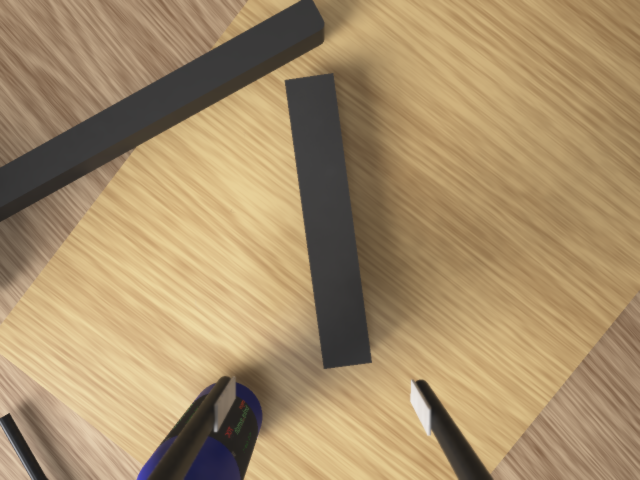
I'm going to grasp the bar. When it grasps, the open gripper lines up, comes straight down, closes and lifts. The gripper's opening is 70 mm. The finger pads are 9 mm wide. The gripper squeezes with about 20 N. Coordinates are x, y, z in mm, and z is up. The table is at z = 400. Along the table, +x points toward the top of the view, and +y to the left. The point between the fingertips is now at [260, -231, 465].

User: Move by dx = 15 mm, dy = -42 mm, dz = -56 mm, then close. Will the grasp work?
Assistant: No.

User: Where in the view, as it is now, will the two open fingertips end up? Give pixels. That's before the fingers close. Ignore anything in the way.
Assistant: [335, 318] and [464, 320]

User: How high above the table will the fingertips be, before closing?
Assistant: 8 mm
